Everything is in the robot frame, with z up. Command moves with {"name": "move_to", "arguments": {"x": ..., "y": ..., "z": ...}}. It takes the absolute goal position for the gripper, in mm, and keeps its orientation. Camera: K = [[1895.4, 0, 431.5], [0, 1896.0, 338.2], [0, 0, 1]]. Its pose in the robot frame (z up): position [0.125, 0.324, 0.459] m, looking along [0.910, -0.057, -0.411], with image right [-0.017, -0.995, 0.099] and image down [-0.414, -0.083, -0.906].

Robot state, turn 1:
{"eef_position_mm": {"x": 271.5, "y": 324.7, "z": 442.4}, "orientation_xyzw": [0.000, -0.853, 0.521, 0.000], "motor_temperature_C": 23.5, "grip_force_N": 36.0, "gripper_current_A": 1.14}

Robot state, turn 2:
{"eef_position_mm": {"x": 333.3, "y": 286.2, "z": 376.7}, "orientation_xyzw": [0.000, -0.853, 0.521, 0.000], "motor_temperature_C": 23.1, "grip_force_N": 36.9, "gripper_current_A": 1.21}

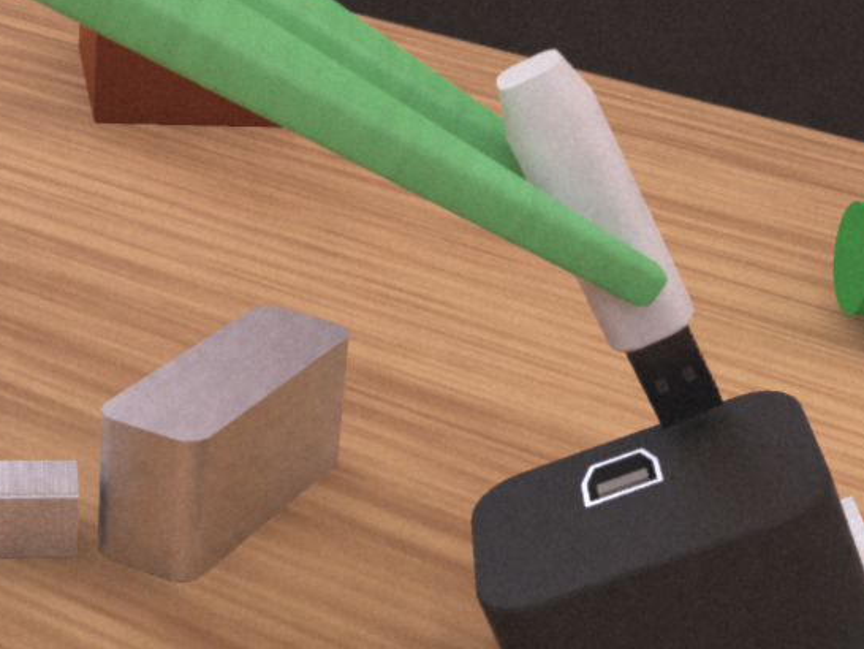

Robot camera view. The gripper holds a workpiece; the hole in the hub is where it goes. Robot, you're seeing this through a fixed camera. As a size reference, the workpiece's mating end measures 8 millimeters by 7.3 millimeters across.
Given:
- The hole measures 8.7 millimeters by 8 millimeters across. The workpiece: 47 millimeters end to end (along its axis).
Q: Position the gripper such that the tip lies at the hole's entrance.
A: {"name": "move_to", "arguments": {"x": 326.8, "y": 294.5, "z": 369.5}}
